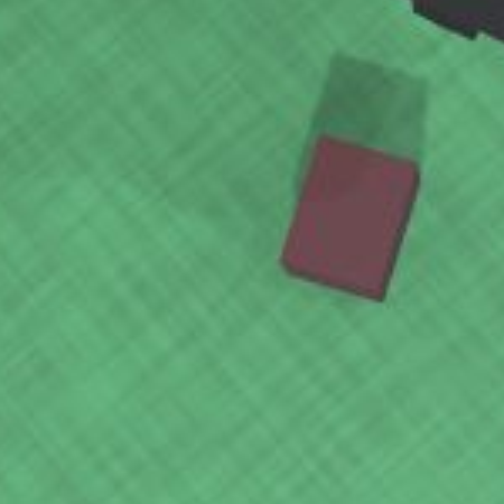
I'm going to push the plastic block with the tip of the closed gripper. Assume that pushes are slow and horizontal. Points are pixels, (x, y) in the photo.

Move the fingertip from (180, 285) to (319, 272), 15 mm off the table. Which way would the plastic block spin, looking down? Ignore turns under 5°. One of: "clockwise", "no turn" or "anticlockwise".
anticlockwise

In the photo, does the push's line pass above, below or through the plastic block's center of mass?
Below it

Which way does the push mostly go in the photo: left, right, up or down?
right
